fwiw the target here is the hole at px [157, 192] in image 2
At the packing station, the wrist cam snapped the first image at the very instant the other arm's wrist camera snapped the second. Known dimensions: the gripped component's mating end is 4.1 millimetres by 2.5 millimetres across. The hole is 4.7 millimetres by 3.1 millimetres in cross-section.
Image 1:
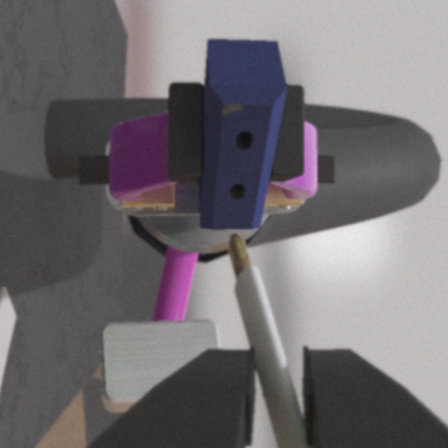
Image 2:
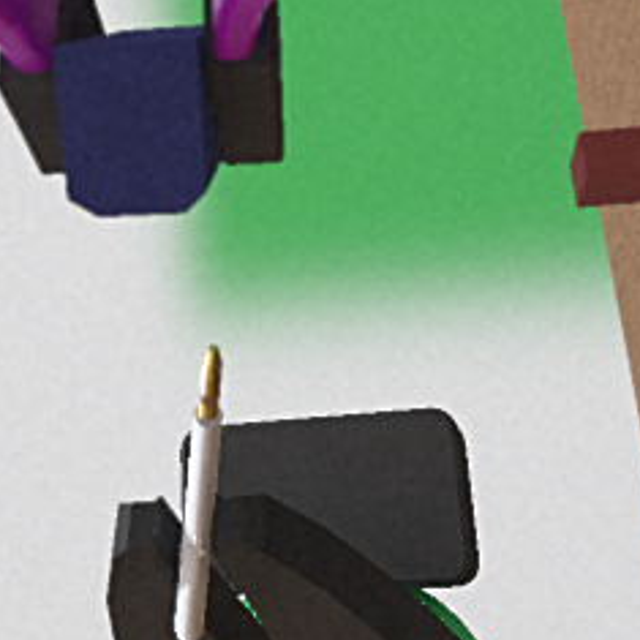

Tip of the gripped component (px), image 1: (233, 237)
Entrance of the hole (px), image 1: (237, 191)
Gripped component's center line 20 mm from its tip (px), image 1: (264, 345)
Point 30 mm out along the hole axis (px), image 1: (250, 319)
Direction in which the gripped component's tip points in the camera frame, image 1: [-0.26, -0.84, 0.48]
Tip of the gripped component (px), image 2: (214, 347)
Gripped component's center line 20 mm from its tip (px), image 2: (201, 492)
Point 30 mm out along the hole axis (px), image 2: (177, 448)
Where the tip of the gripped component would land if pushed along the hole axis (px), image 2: (202, 169)
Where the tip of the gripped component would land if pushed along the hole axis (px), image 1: (225, 139)
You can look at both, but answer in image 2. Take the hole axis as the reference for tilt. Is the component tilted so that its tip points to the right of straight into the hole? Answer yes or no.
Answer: yes
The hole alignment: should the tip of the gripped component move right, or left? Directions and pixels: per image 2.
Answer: Left
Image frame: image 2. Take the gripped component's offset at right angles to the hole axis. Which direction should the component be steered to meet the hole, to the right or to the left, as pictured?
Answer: It should be steered to the left.
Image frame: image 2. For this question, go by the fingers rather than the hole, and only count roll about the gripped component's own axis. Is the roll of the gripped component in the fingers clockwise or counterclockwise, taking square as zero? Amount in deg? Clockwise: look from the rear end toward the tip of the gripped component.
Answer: 12.3 deg clockwise
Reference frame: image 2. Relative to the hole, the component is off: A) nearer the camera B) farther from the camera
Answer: B
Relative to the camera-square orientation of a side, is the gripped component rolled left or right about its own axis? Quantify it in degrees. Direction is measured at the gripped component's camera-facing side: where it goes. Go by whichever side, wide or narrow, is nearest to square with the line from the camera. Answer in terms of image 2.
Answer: Hard to tell from this view: somewhere between 32.0 deg left and 8.0 deg right. A closer look or another angle would help.
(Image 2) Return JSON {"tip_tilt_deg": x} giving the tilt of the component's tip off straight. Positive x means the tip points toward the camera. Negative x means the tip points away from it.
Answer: {"tip_tilt_deg": 1.5}
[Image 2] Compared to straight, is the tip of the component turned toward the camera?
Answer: Yes
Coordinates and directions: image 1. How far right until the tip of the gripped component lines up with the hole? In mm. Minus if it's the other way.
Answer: +1.4
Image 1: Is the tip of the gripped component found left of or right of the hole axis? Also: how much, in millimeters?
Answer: 1.4 mm left
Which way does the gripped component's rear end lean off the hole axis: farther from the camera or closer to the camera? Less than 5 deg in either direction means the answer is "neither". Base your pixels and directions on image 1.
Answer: neither
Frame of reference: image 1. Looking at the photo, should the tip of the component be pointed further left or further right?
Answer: It should be pointed further right.
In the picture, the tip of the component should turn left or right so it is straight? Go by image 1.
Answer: right
